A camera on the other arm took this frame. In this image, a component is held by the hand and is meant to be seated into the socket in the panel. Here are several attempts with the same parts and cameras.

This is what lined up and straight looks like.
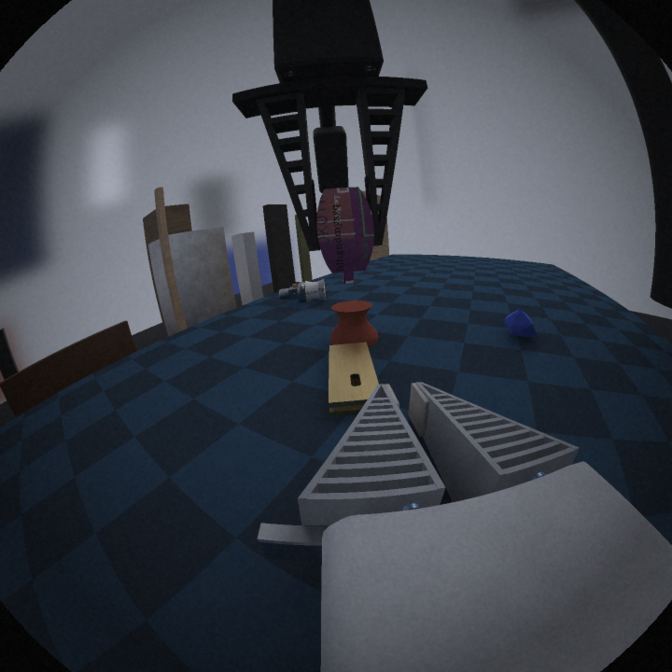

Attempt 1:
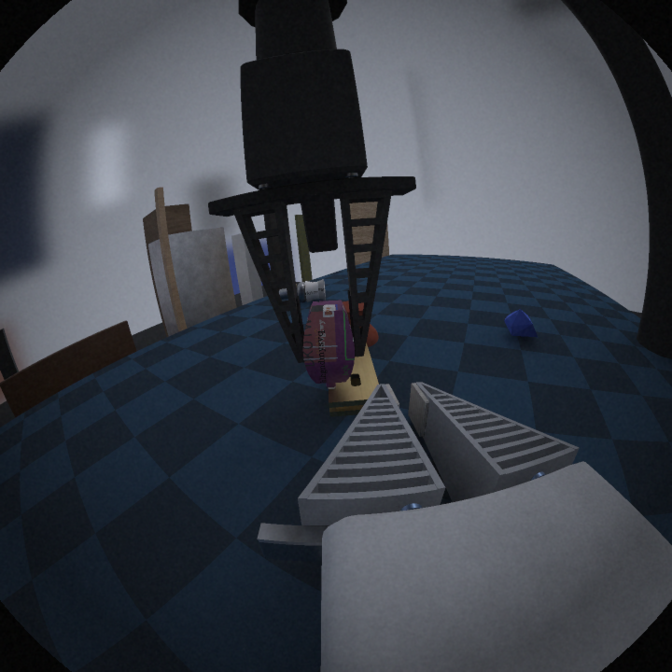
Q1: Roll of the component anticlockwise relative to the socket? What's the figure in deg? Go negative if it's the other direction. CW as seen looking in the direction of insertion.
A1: 1
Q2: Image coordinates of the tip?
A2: (331, 383)
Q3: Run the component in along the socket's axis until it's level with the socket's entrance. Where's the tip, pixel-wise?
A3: (331, 384)

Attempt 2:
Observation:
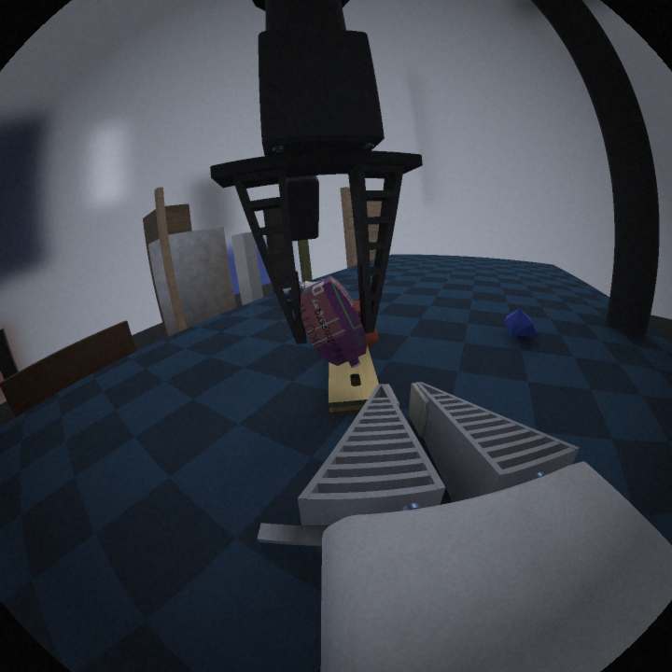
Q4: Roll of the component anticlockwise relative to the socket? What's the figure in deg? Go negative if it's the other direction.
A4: 1
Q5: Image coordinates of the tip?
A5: (355, 361)
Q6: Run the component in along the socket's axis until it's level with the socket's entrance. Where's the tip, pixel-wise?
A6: (356, 385)

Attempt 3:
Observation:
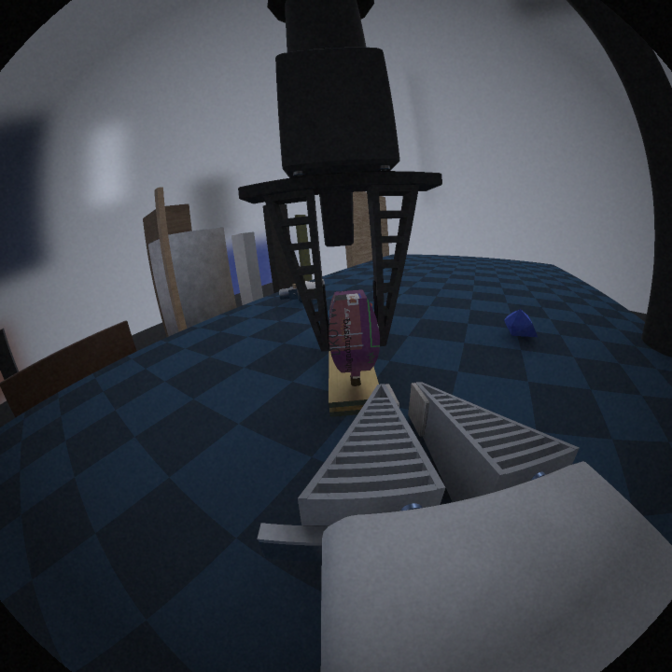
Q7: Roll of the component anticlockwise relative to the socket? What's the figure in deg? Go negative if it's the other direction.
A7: 0
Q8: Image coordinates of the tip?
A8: (355, 372)
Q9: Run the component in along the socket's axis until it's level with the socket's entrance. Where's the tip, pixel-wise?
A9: (355, 379)

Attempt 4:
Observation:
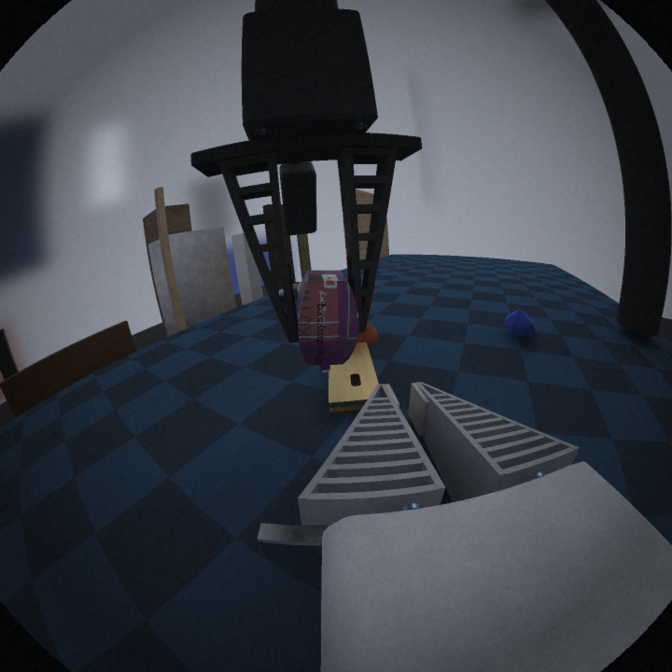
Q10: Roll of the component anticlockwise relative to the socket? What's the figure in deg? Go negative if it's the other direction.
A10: 7
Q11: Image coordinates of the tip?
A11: (324, 365)
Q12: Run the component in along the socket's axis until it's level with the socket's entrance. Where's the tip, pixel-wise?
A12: (328, 396)

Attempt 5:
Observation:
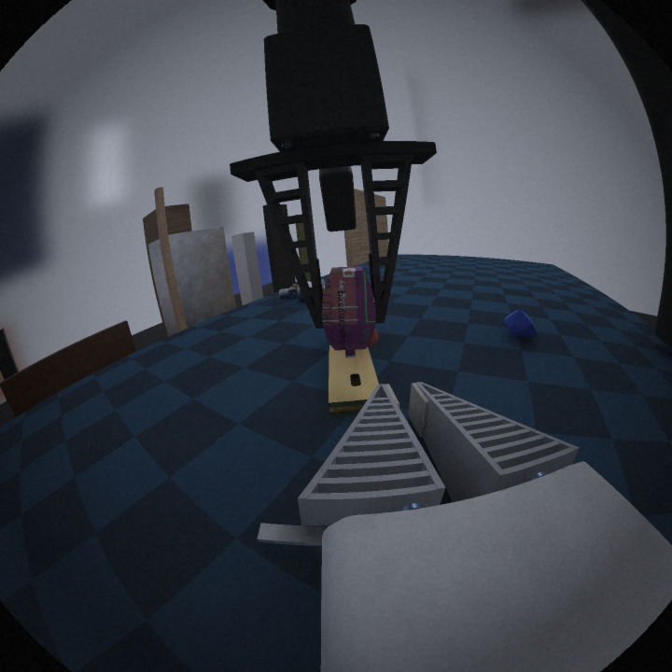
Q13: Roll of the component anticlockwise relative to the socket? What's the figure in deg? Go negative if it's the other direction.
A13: -2
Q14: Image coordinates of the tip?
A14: (350, 352)
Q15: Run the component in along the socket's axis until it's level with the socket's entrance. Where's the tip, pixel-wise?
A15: (352, 381)

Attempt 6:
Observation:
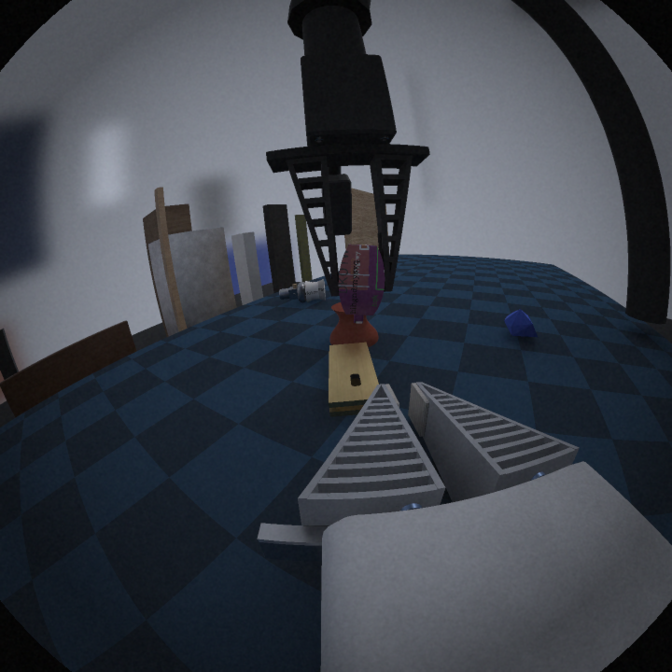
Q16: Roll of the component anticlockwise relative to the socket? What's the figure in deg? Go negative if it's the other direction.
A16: -4
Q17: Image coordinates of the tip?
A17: (358, 320)
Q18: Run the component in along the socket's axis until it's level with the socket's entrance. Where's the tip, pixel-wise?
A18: (360, 362)

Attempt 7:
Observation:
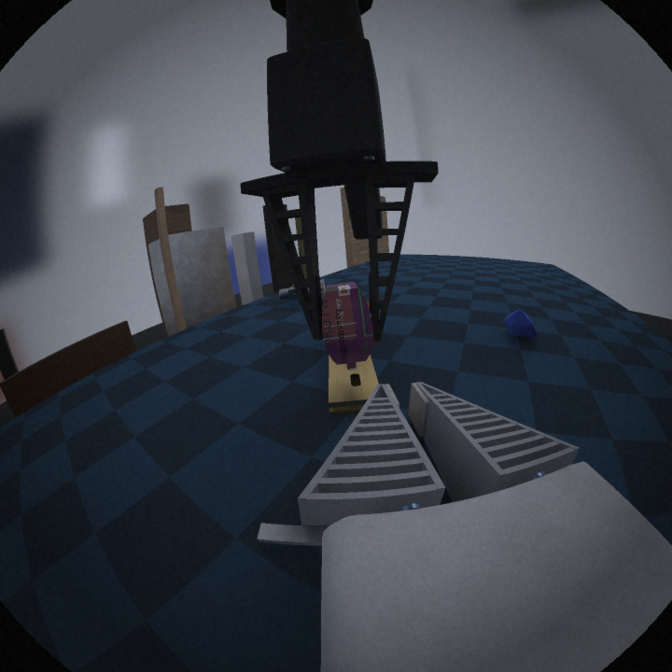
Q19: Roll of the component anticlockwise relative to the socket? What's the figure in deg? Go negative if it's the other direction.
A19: 1
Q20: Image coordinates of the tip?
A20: (351, 364)
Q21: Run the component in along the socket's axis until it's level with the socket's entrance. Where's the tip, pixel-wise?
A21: (352, 378)
